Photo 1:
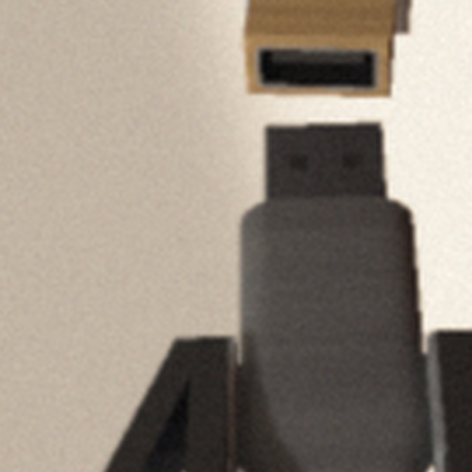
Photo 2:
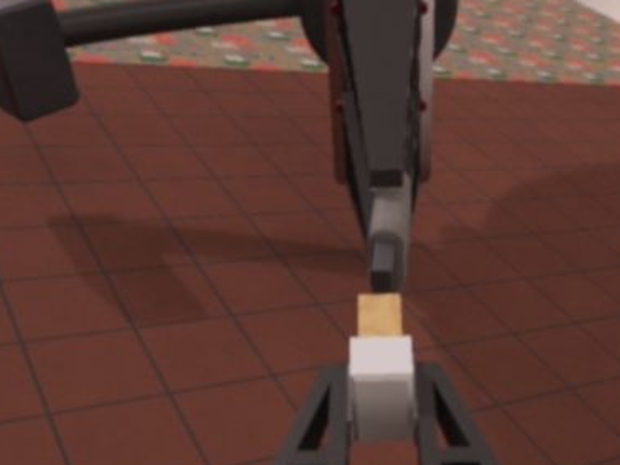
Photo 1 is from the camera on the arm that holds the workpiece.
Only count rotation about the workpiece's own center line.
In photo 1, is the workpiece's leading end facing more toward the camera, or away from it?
away
